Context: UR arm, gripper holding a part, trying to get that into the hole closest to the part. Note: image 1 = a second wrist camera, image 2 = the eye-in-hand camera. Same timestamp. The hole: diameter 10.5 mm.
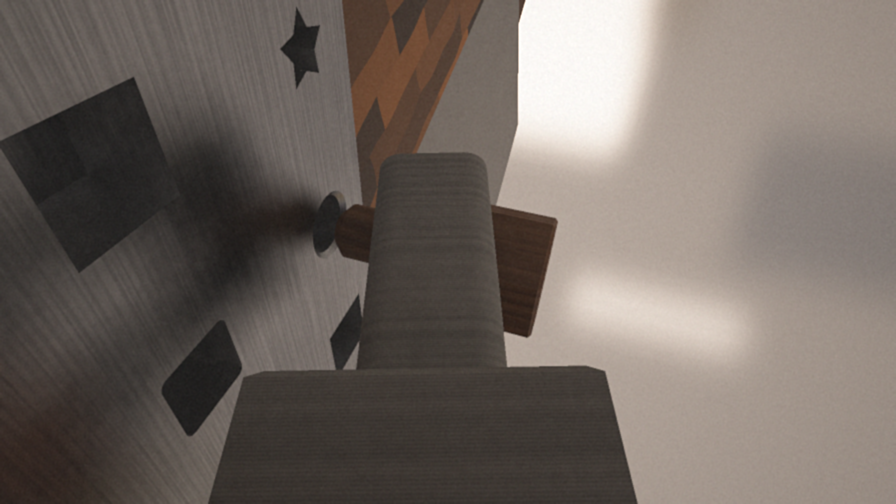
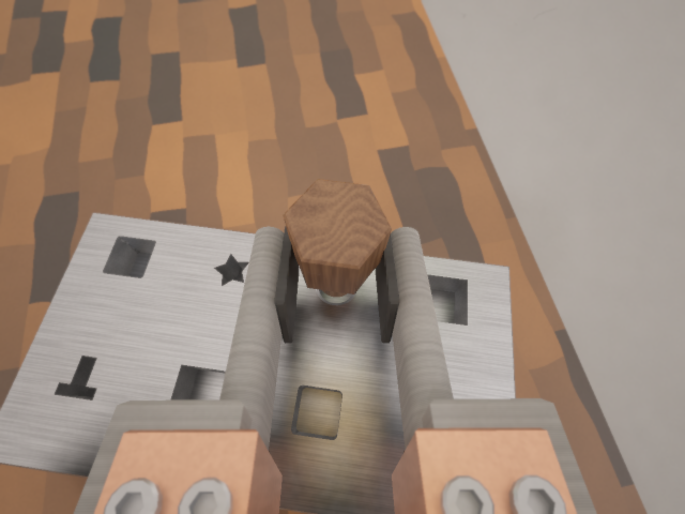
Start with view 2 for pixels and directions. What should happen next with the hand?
It's lined up and straight, so slide it straight in.
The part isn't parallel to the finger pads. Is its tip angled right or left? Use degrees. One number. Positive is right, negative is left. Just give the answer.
0
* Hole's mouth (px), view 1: [330, 224]
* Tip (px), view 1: [342, 228]
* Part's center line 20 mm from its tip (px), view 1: [451, 254]
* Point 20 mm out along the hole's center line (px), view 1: [437, 249]
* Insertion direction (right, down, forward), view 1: [-0.95, -0.22, 0.22]
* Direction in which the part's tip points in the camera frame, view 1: [-0.95, -0.22, 0.22]
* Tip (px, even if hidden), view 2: [336, 282]
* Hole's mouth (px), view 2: [336, 284]
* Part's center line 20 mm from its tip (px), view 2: [336, 253]
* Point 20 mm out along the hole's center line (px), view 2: [336, 257]
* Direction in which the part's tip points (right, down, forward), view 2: [-0.02, 0.39, 0.92]
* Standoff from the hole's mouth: 2.5 mm
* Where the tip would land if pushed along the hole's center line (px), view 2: [336, 285]
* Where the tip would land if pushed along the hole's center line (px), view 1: [330, 225]
